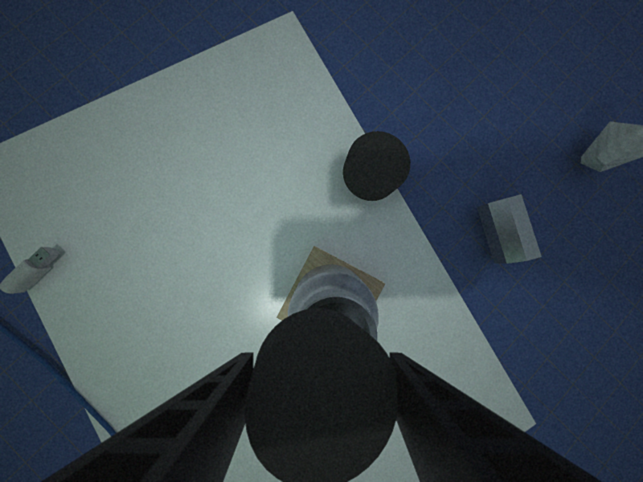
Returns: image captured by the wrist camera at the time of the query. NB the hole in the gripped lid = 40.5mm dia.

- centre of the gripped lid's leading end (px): (315, 369)
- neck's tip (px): (335, 336)
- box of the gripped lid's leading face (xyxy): [254, 308, 372, 433]
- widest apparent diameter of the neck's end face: 80 px
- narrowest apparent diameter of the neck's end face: 79 px
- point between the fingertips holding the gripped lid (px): (321, 377)
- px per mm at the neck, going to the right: 2.1
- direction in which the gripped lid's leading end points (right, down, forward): [-0.17, 0.10, 0.98]
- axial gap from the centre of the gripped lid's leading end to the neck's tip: 20.9 mm
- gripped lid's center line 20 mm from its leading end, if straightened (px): (314, 409)
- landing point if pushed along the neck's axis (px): (316, 343)

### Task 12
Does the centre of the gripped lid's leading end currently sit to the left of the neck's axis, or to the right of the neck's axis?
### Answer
left

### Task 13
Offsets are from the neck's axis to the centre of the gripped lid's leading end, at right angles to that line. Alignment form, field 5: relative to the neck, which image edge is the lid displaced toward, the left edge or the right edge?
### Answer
Left edge

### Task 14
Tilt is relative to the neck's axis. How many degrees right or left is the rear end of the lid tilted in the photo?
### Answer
10° right.

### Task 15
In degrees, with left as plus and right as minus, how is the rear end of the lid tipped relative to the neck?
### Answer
-10°

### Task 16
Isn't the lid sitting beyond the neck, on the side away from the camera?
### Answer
Yes

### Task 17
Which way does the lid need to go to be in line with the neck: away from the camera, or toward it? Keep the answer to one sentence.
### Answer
It needs to go toward the camera.

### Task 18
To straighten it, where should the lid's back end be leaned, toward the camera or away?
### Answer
It should be leaned away from the camera.

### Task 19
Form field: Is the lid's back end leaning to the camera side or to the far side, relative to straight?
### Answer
The back end leans 6° to the camera side.
